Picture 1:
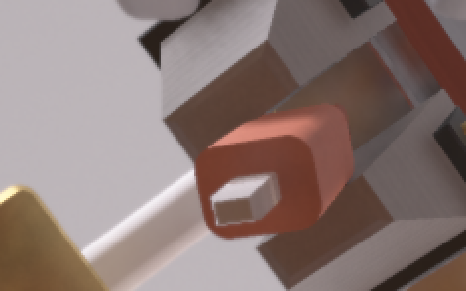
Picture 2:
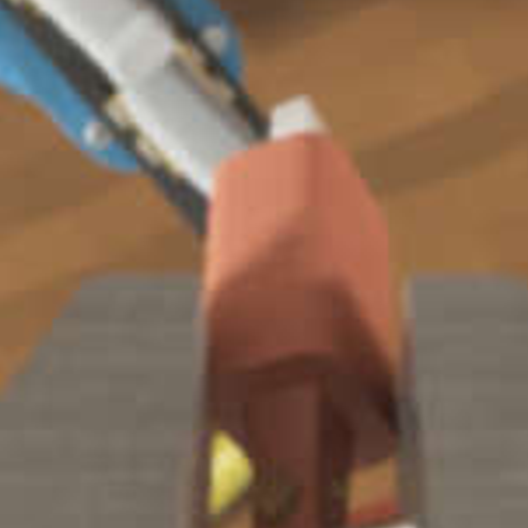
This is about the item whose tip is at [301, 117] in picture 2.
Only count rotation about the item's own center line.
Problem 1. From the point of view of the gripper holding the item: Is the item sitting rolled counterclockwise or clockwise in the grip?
Counterclockwise
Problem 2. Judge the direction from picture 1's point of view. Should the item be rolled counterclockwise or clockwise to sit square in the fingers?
Counterclockwise
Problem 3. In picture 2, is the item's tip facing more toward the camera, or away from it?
Away
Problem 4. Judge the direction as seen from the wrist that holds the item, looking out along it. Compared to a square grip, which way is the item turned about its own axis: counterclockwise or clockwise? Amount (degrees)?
Counterclockwise, 26 deg
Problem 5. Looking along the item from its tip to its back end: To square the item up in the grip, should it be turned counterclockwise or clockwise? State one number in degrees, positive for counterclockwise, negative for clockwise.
26
